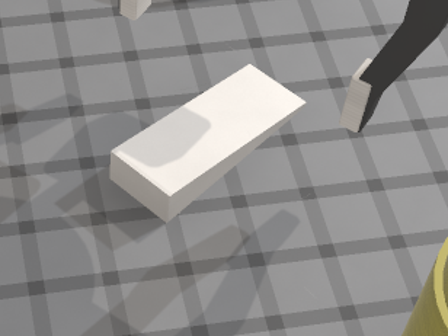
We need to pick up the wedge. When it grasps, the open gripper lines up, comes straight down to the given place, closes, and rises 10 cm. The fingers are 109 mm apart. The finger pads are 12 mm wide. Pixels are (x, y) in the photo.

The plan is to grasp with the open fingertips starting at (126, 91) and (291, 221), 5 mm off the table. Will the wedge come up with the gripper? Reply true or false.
true
